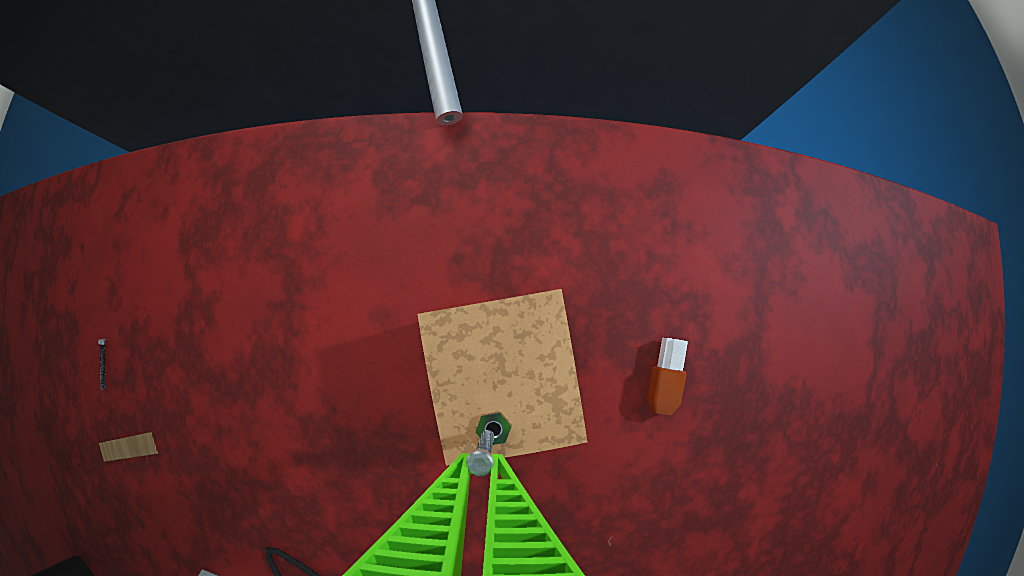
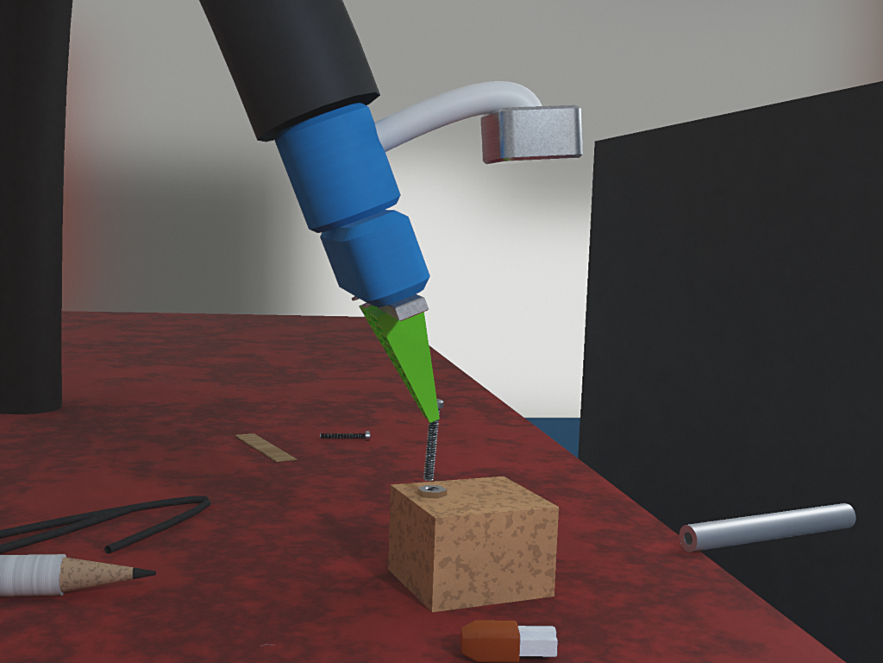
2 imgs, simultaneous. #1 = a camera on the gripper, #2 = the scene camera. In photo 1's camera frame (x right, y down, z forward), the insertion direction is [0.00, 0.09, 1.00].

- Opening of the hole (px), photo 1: (493,429)
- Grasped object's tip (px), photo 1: (487,436)
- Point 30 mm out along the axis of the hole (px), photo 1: (489,453)
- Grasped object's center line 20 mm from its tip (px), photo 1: (484,449)
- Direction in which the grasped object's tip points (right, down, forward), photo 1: [0.00, 0.15, 0.99]
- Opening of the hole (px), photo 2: (432,488)
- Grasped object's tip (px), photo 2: (428,479)
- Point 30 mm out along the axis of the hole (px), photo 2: (434,426)
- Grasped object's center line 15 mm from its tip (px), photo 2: (431,448)
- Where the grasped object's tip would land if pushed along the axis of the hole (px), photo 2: (428,487)
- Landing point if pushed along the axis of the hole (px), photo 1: (488,433)
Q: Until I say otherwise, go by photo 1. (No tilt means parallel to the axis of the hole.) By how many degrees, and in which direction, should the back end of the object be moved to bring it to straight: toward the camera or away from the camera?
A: 3°, away from the camera
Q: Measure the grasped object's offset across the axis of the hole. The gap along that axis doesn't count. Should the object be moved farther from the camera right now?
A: No
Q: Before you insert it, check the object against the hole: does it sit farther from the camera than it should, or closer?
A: Farther
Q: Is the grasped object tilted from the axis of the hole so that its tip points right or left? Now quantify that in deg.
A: 1° right
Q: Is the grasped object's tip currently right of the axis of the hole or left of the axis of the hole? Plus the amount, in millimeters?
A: 1.6 mm left
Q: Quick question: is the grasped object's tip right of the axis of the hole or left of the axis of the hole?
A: Left
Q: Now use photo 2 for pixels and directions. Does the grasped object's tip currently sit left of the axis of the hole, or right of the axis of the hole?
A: Left
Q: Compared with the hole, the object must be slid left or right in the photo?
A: Right
